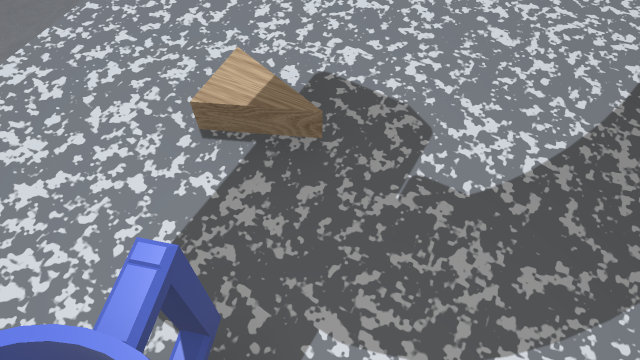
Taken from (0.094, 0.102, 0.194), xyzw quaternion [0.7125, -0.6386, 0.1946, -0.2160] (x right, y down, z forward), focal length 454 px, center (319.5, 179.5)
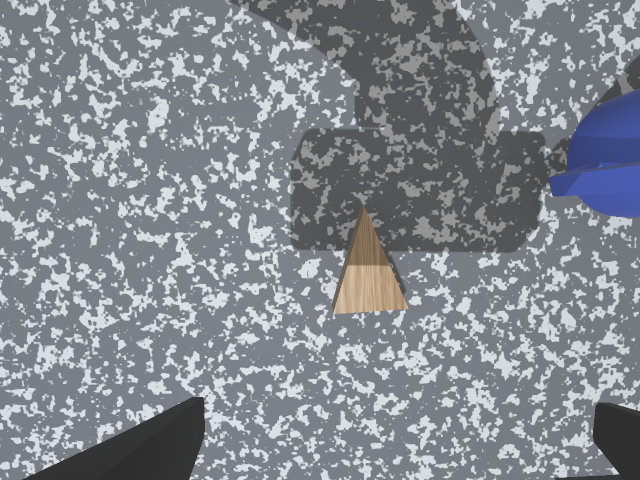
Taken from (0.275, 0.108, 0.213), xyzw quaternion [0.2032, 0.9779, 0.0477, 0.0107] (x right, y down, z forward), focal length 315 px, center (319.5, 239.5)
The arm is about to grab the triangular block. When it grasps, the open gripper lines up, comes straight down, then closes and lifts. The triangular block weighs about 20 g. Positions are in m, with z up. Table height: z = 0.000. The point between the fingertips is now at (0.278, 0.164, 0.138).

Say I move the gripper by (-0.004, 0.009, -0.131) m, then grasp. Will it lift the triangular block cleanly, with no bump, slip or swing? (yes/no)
yes

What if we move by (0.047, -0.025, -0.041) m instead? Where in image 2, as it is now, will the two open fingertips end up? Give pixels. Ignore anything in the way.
(105, 334) and (363, 337)
